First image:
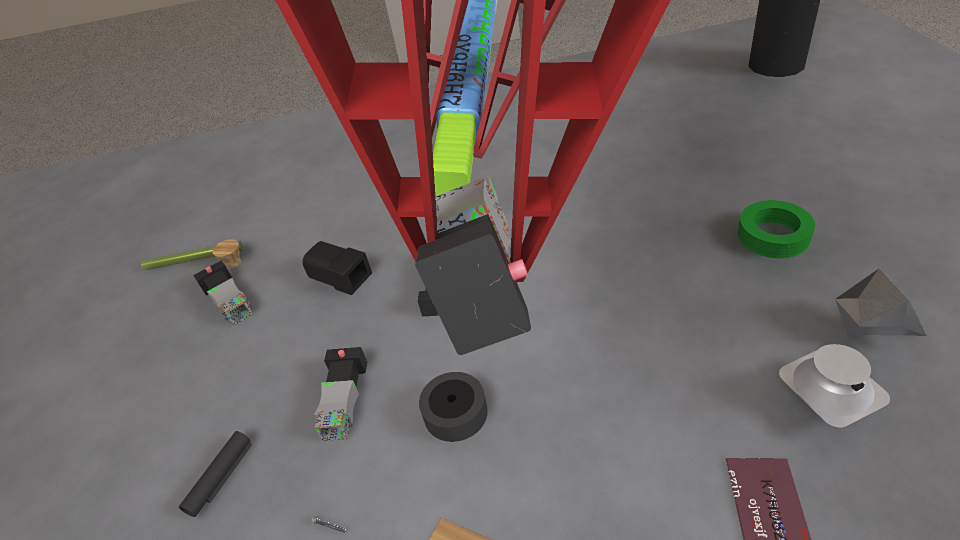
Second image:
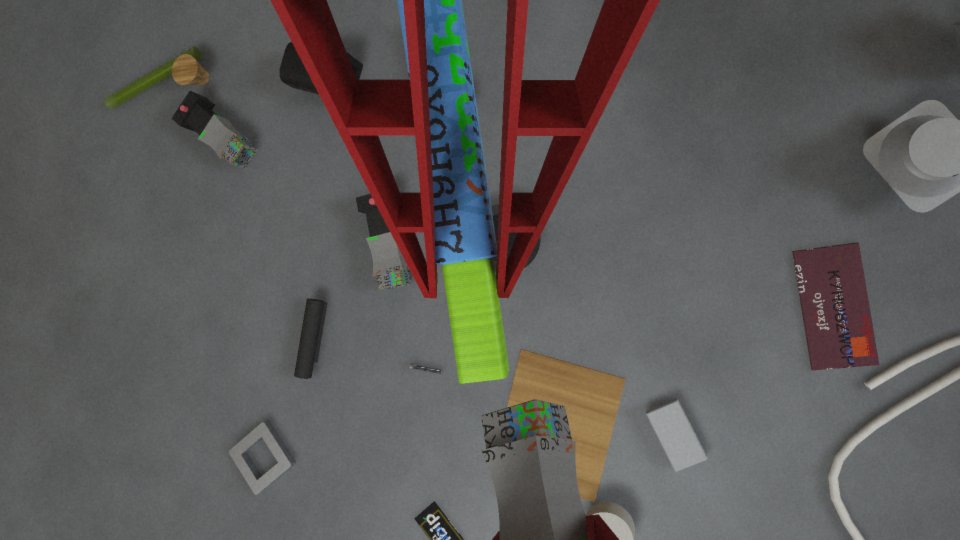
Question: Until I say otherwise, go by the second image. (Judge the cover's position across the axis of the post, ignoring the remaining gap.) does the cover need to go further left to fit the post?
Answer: yes
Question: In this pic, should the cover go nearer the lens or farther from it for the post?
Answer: Farther
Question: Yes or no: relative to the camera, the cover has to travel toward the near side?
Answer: No
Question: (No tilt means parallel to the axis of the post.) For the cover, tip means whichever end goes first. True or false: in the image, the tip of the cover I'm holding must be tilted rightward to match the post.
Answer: True
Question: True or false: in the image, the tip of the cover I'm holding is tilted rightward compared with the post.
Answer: False
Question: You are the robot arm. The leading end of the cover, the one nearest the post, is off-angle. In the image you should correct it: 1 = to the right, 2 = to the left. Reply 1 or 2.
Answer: 1
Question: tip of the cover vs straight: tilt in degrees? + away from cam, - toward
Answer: +27°
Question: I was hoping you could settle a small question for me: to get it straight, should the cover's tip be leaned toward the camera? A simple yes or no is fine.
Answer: Yes
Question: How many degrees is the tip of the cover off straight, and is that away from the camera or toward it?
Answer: 27°, away from the camera
